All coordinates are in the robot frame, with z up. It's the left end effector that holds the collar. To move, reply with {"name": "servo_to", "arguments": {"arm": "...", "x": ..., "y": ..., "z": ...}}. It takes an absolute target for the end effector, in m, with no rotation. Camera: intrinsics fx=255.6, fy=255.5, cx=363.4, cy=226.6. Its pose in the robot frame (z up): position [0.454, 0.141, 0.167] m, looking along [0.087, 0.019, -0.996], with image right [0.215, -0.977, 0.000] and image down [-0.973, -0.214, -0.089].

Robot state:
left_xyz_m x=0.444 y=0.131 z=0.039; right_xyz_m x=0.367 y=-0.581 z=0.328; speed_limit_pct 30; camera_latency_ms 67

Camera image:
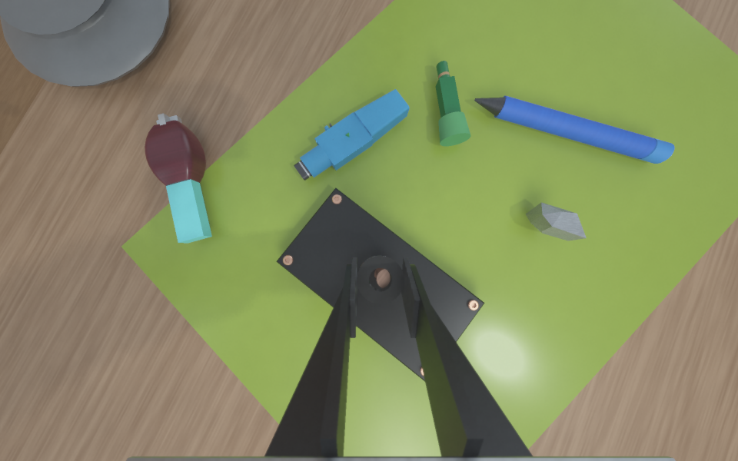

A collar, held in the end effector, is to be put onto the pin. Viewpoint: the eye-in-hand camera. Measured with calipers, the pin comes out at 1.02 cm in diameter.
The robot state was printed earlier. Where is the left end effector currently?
x=0.444 y=0.131 z=0.039
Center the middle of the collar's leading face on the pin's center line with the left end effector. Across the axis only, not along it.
{"name": "servo_to", "arguments": {"arm": "left", "x": 0.444, "y": 0.127, "z": 0.039}}
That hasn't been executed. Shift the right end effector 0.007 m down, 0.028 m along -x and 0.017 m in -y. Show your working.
Now at x=0.367 y=-0.581 z=0.328
Move by x=-0.028 y=-0.017 z=-0.007
x: 0.367 - 0.028 = 0.339
y: -0.581 - 0.017 = -0.598
z: 0.328 - 0.007 = 0.321
Final answer: {"name": "servo_to", "arguments": {"arm": "right", "x": 0.339, "y": -0.598, "z": 0.321}}
